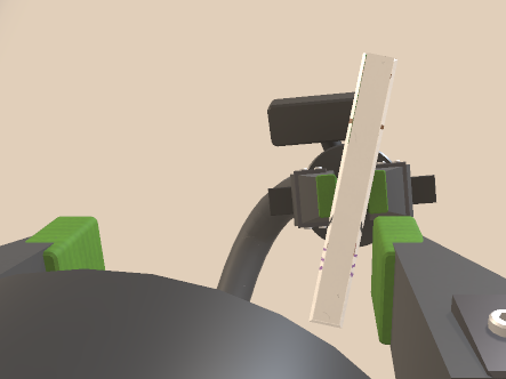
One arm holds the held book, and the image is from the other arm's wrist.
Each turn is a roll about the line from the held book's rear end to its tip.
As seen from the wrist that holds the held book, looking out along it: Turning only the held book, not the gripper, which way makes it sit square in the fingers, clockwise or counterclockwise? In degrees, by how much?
clockwise, 16 degrees
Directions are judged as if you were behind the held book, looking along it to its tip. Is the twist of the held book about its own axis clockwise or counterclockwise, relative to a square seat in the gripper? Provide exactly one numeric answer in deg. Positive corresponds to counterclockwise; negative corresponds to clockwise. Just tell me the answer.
16
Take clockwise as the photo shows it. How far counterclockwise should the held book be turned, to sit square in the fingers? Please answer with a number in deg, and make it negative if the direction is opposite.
16
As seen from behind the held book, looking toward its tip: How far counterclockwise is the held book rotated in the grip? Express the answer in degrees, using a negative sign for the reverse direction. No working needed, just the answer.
16
